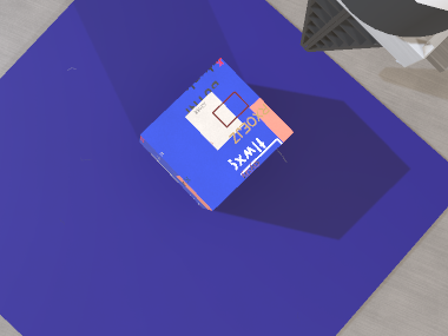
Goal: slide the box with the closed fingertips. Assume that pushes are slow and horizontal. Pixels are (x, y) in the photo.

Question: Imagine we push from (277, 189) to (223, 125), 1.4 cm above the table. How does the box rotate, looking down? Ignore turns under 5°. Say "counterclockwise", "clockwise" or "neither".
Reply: counterclockwise
